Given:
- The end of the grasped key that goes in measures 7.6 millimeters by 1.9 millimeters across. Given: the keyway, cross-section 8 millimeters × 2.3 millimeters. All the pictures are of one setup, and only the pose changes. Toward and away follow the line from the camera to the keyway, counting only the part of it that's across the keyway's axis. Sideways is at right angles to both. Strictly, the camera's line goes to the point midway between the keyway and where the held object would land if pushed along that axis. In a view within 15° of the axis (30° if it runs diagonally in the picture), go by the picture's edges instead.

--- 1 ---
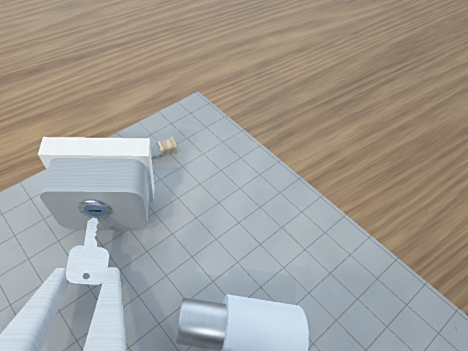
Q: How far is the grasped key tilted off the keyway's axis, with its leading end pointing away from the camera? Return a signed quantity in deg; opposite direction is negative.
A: -5.3
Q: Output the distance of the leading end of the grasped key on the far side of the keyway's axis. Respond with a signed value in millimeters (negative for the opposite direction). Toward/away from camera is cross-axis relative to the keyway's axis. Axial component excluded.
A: 1.9
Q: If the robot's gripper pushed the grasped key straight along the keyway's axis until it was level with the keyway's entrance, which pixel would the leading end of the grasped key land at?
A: (95, 212)

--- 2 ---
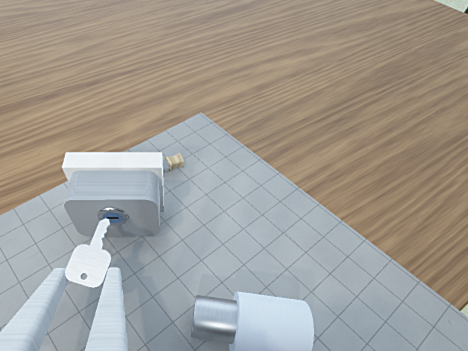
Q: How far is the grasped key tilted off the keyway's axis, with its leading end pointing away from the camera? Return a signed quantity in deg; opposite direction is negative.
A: -16.4
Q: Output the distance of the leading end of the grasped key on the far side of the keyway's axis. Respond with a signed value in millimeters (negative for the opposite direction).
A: -14.9
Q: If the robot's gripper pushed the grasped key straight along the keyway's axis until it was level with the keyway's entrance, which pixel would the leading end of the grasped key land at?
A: (109, 204)

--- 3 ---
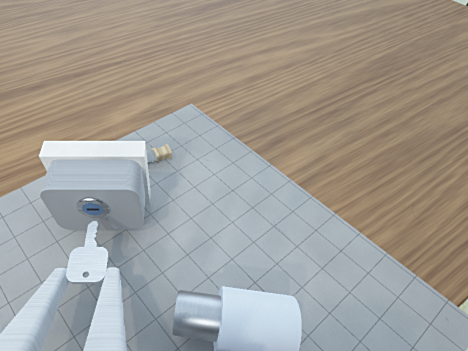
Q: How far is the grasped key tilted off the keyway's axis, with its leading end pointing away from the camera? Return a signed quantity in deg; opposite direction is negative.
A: 0.0
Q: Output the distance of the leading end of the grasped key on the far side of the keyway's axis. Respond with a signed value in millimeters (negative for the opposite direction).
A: 1.8
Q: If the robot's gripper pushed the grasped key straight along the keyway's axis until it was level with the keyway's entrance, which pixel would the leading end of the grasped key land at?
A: (96, 211)

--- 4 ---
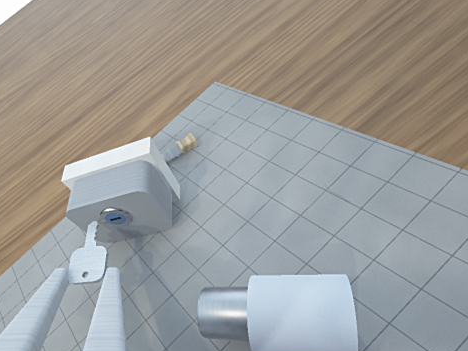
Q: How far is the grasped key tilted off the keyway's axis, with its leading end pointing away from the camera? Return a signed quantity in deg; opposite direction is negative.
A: 0.0
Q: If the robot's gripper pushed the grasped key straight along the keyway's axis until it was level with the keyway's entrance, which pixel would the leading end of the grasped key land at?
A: (95, 218)

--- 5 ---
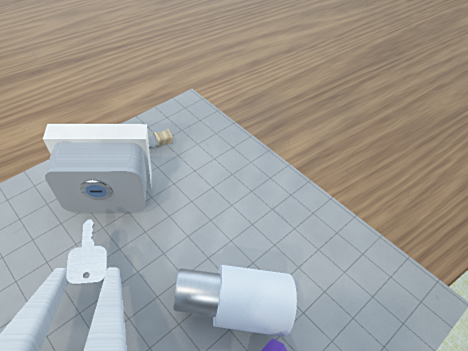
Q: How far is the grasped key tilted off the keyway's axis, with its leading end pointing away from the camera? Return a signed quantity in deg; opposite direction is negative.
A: -0.6
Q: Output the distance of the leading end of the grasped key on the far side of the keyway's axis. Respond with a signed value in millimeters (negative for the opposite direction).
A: 1.9
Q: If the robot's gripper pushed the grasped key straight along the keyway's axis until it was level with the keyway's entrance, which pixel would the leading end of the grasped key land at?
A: (94, 192)

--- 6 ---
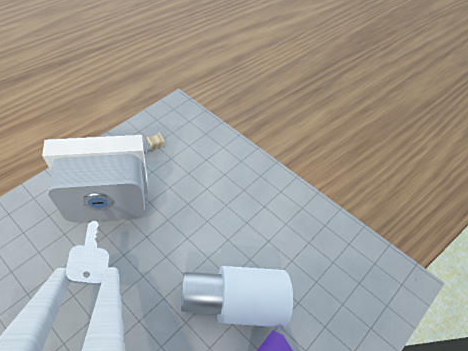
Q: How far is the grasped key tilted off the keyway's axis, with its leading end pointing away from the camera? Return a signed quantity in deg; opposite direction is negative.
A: 3.4
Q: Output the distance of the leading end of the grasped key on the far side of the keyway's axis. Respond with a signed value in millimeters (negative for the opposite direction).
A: -7.5
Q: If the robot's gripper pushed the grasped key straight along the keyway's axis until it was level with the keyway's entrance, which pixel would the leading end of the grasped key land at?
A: (95, 196)

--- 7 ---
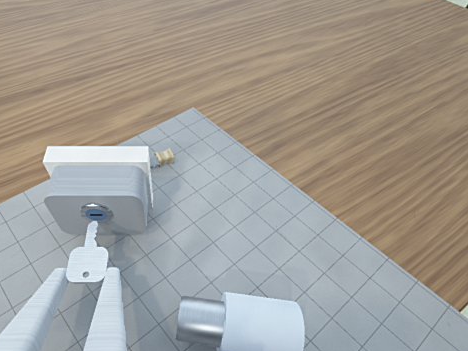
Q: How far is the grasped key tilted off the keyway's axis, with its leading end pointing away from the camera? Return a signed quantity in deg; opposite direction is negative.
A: 0.0
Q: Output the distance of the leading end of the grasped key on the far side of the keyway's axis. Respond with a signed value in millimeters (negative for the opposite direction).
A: 0.0
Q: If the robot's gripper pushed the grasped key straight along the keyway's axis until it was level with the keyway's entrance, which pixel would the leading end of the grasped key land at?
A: (96, 214)

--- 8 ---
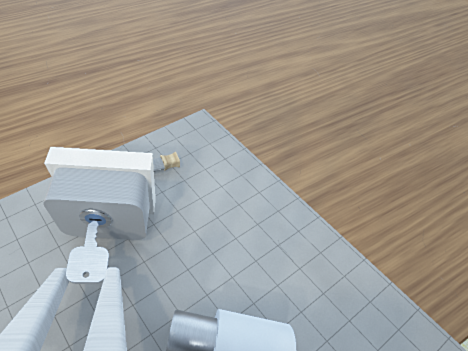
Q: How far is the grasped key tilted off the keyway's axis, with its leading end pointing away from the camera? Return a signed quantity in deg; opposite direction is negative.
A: 3.2
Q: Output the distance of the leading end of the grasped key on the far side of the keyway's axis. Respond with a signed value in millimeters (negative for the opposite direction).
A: 0.0
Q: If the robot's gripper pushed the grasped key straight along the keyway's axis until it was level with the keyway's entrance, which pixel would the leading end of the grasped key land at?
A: (95, 219)
